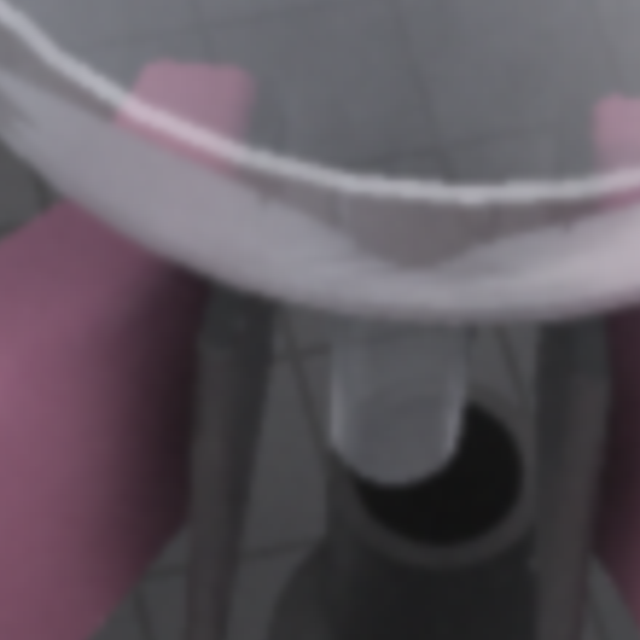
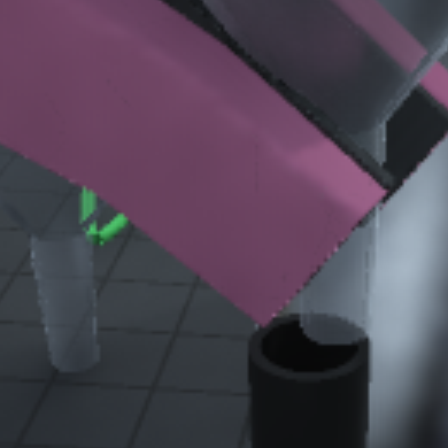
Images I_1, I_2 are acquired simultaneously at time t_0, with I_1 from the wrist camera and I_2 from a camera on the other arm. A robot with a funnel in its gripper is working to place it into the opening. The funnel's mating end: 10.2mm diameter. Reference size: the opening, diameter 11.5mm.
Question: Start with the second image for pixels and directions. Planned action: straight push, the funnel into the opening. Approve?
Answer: No. Shift the funnel 3 mm to the left and 2 mm nearer to the camera. Then slide it straight in.
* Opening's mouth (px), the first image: (438, 469)
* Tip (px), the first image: (393, 429)
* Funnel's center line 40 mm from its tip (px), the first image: (425, 82)
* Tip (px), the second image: (336, 326)
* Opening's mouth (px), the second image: (309, 345)
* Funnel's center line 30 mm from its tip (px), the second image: (340, 91)
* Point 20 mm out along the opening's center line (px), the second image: (310, 194)
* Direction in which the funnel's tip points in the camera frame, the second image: [-0.08, 0.85, 0.53]
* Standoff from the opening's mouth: 1 mm
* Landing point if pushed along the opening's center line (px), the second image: (336, 336)
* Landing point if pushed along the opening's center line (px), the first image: (392, 439)
